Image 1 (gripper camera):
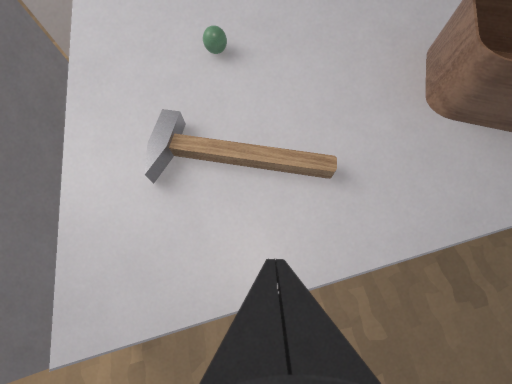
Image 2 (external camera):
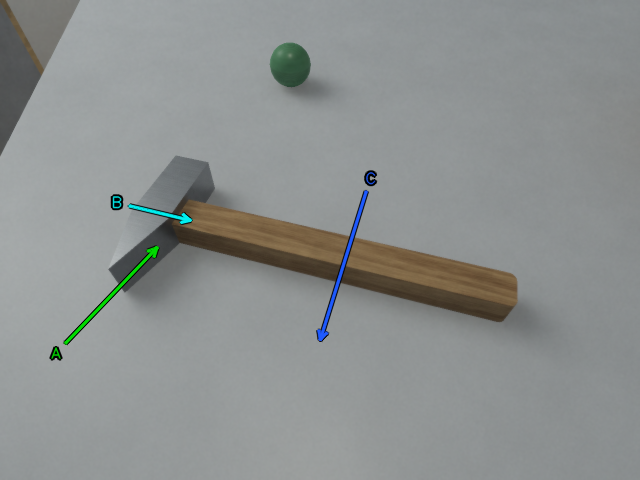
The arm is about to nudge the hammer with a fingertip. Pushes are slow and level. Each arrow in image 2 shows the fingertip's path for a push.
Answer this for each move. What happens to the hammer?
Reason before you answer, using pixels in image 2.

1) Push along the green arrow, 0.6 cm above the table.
Center of mass: [187, 215]
Path: [65, 342] to [156, 247]
Looking along the push, its line passes 0.4 cm left of the center of mass.
That leaves almost no lever to turn it.
Answer: It slides along with almost no turn.
